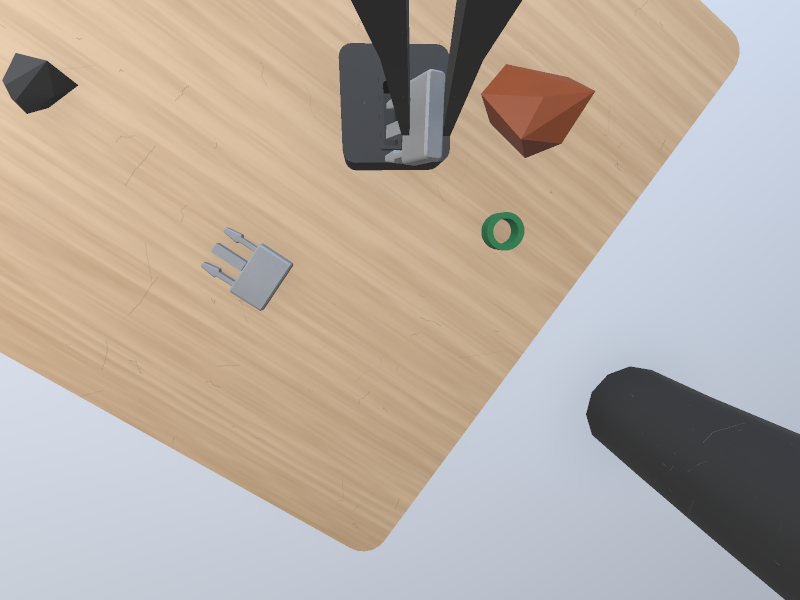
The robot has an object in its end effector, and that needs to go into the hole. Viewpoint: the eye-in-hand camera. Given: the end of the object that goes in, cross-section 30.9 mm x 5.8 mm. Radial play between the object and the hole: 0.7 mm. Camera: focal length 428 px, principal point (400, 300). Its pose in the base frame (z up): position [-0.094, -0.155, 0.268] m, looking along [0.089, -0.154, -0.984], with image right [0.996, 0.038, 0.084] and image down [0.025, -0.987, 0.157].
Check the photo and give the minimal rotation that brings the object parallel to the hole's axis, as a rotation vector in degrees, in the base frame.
[-1, -21, 0]

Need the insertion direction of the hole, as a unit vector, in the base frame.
[0.00, 0.00, -1.00]

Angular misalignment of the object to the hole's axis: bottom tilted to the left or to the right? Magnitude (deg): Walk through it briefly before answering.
Bottom at (391, 133)
30 mm back along its center line: (420, 121)
If it were straight, that would be at (395, 117)
The difference has a component of 25.2 px to the right
At about 2.3 px/mm, that's 25.2 / 2.3 = 11.0 mm
Its top leans asin(11.0 / 30) = 22° that way, so its bottom points to the left
=> left, 22°

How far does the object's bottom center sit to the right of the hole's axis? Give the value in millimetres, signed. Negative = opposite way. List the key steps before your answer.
Bottom at (391, 133), hole at (390, 113)
Gap along the axis ≈ 14.7 mm
Pushed straight in, it lands at (389, 139)
Its miss has a component of 1.5 px to the left
Scale that way ≈ 1.89 px/mm
Offset = 1.5 / 1.89 = 0.8 mm
=> -0.8

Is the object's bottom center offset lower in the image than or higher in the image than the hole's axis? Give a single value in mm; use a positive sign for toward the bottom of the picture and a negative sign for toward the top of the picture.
13.0

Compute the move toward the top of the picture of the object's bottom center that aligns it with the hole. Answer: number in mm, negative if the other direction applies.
13.0

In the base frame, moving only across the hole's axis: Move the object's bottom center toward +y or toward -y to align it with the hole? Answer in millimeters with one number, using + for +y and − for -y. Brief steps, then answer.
Move to the right ≈ 0.8 mm, along [1.00, 0.04, 0.00]
Move toward the bottom of the picture ≈ -13.0 mm, along [0.04, -1.00, 0.00]
y: 0.8 × 0.04 + -13.0 × -1.0 = 13.0 mm
=> 13.0

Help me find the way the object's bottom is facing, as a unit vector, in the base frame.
[-0.37, 0.02, -0.93]

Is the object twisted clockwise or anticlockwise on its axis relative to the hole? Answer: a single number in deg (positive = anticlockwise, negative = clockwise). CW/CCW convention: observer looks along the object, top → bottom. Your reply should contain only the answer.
-3
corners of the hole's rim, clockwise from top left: (383, 80), (396, 80), (398, 145), (384, 145)
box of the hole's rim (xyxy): [383, 80, 398, 145]
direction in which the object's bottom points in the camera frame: [-0.44, -0.18, 0.88]
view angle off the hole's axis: 15°
